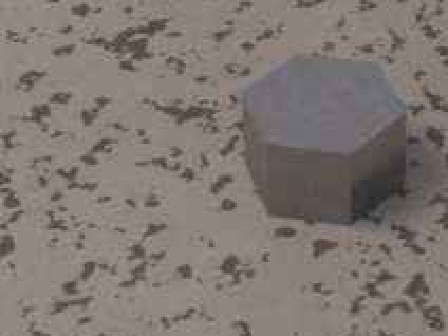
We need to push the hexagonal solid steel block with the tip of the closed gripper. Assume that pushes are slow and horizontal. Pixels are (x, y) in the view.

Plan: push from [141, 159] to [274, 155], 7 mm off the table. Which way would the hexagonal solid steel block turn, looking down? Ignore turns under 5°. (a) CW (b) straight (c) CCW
b

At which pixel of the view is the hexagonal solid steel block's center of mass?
[323, 138]

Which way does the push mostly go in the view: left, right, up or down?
right
